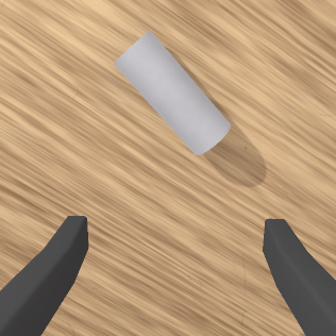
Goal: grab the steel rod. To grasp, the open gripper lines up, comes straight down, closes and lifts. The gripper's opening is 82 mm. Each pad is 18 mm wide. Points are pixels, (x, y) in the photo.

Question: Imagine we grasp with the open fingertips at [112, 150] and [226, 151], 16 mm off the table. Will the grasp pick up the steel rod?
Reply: No
